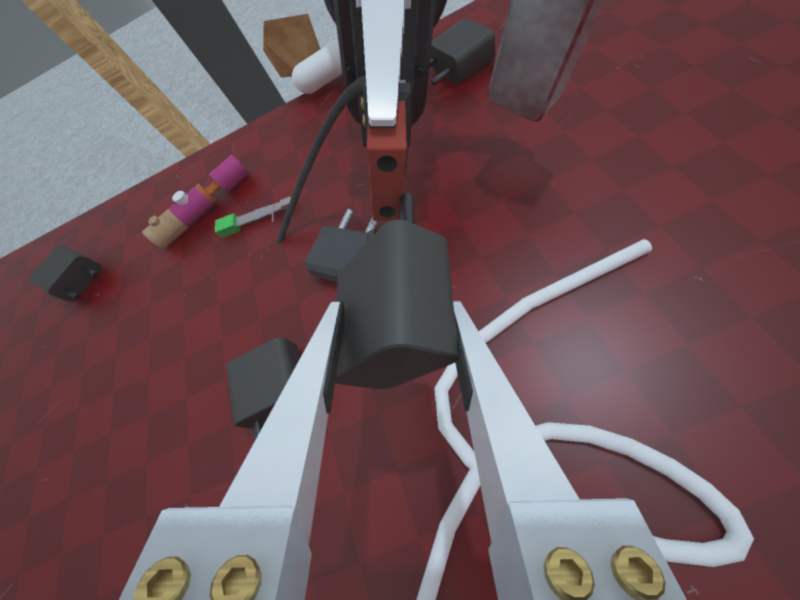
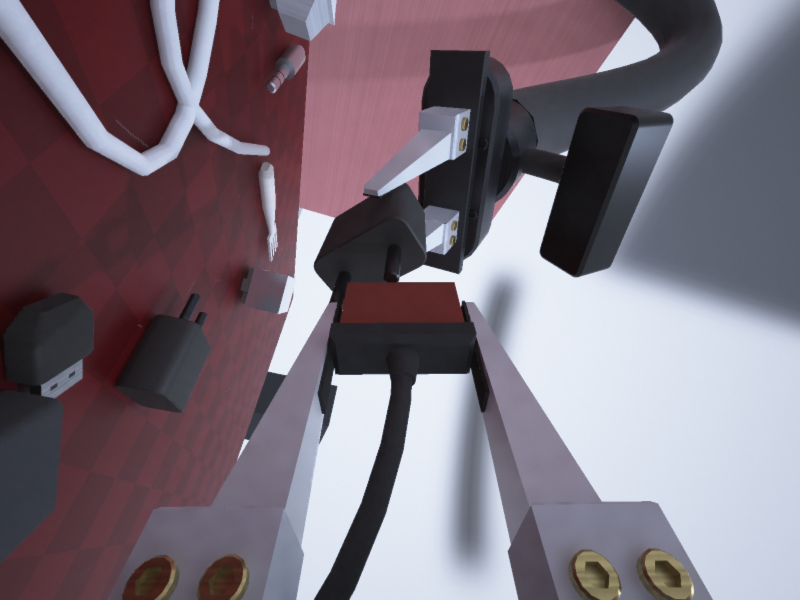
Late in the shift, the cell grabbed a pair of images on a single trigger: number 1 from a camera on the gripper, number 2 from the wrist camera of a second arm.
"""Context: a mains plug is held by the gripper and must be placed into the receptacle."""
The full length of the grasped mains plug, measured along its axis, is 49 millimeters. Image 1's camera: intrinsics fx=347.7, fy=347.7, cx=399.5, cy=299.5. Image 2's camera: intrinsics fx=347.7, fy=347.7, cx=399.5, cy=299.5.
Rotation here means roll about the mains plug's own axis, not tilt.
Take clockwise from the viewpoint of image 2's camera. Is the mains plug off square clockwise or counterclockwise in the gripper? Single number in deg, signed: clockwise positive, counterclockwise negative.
-32
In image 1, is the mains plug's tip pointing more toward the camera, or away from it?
away
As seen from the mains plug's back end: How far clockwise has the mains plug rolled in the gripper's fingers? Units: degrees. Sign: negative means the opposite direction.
32
